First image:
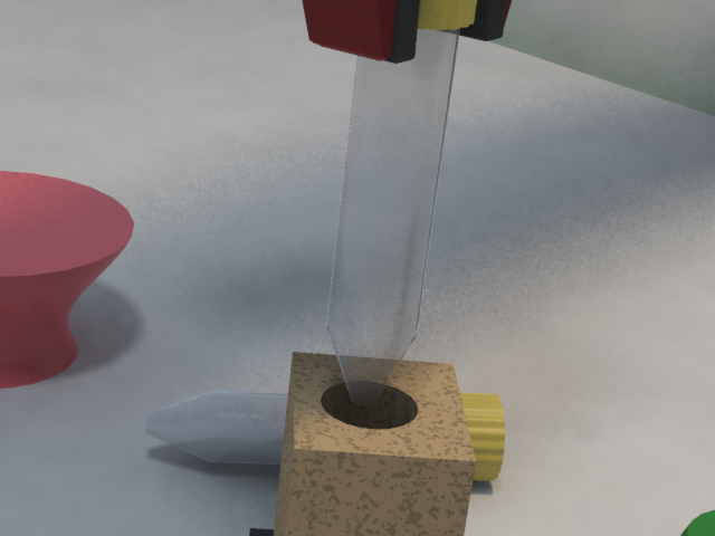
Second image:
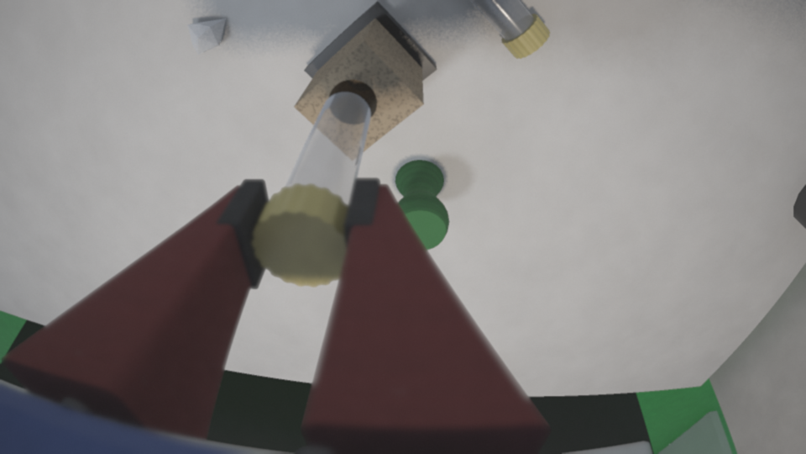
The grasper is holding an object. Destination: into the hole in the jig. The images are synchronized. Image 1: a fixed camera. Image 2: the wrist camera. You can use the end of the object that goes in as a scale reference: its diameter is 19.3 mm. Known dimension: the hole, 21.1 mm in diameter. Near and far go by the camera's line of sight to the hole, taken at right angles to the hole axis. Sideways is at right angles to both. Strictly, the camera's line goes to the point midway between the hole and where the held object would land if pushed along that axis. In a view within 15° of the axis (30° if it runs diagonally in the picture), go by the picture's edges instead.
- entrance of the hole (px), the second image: [352, 102]
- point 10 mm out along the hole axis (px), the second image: [349, 111]

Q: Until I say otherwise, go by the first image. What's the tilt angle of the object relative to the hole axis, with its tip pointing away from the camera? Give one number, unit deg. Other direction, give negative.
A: 0
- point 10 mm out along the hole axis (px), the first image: [374, 363]
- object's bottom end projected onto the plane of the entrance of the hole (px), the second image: [352, 98]
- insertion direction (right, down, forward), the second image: [0.03, -0.63, 0.78]
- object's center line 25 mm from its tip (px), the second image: [343, 123]
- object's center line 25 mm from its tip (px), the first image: [375, 295]

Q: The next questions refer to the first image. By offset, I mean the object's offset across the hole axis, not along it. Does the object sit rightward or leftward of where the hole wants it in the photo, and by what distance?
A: Leftward, 1.6 mm

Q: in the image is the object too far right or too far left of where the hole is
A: too far left
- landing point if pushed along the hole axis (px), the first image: [362, 401]
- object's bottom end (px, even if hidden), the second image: [352, 98]
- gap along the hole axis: 0.2 mm
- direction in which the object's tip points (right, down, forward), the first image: [-0.11, 0.92, 0.39]
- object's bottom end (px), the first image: [362, 400]
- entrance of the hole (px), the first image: [369, 404]
